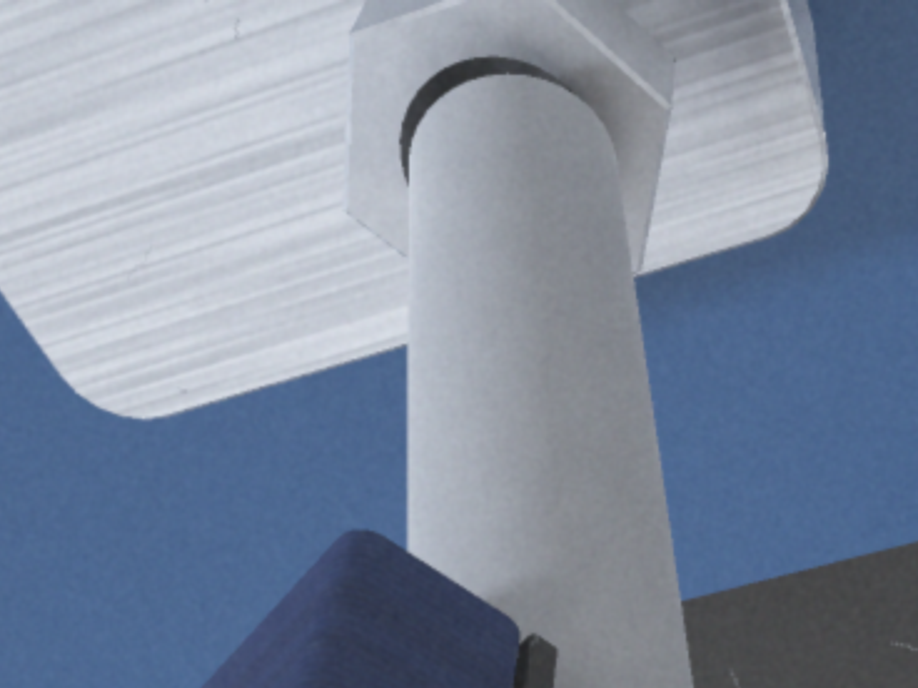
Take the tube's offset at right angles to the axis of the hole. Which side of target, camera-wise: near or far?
Near.
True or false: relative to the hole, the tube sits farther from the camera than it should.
False
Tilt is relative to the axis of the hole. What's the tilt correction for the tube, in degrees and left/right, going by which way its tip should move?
9° right
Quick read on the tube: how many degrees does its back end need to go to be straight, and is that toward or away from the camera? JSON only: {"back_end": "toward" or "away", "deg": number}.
{"back_end": "toward", "deg": 5}
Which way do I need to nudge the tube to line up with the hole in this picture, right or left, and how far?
Left, 1.0 mm
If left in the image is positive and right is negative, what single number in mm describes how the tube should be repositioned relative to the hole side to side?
+1.0 mm
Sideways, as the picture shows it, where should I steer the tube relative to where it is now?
Further left
